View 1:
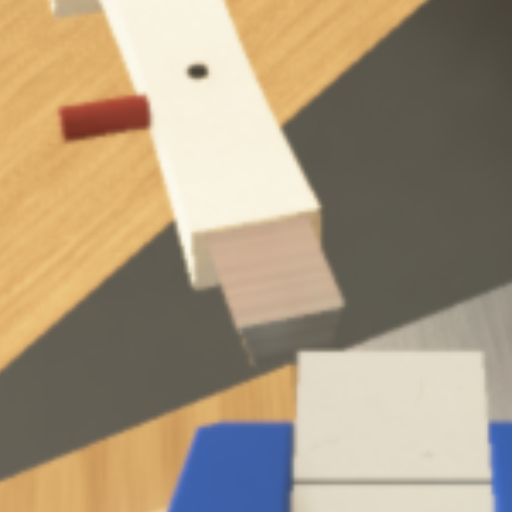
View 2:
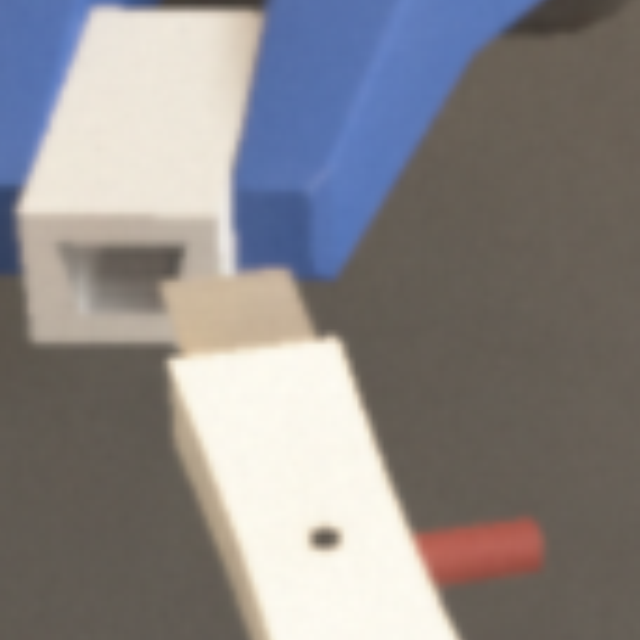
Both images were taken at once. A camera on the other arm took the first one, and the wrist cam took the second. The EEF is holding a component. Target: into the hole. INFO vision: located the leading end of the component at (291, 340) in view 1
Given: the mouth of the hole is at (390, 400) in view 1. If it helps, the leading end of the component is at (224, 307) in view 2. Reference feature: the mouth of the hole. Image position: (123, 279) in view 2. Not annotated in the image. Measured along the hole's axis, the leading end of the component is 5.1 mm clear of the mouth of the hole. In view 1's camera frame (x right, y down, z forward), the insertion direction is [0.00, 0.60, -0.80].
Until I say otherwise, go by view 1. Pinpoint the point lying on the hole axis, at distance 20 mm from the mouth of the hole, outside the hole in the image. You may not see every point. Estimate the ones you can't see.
(389, 218)

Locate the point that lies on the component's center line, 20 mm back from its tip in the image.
(229, 177)

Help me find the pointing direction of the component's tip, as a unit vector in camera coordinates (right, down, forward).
[0.29, 0.57, -0.77]

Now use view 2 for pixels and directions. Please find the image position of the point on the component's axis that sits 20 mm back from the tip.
(286, 471)

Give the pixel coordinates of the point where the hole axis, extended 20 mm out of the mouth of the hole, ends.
(76, 440)

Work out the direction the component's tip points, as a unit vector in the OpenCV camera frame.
[-0.28, -0.58, 0.77]

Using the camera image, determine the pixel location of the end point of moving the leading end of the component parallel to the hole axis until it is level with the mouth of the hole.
(233, 269)

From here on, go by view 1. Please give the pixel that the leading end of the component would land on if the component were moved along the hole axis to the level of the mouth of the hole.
(289, 391)

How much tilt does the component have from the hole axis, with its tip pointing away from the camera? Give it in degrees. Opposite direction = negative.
-1

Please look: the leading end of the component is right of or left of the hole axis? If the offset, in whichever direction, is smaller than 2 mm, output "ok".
left

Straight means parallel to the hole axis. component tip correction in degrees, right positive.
-17

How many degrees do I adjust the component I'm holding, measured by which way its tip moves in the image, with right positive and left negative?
-17°

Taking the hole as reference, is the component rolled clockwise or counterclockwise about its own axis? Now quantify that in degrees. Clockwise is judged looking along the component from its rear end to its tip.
0 deg
